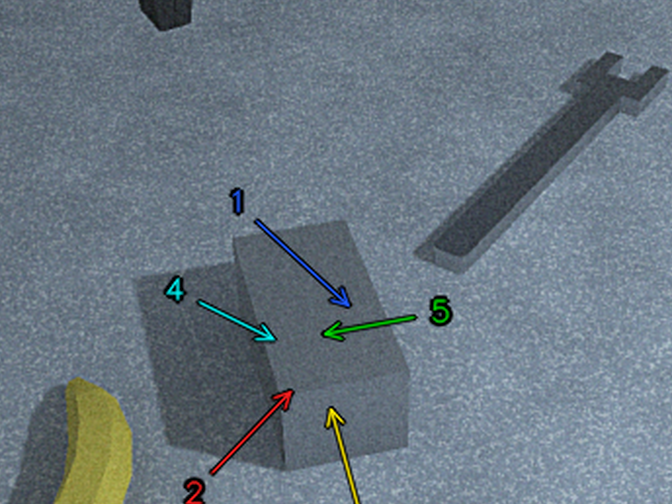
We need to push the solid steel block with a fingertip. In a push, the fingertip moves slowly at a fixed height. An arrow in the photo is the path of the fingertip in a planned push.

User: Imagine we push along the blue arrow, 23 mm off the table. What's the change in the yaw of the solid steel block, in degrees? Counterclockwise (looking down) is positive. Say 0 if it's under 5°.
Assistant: -17
